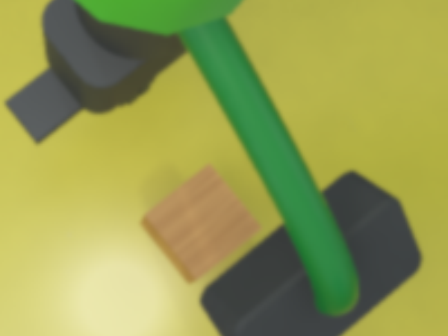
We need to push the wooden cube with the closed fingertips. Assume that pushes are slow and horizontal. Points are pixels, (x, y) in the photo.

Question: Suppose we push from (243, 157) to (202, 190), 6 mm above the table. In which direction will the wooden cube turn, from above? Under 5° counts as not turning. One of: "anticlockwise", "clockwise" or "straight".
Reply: anticlockwise
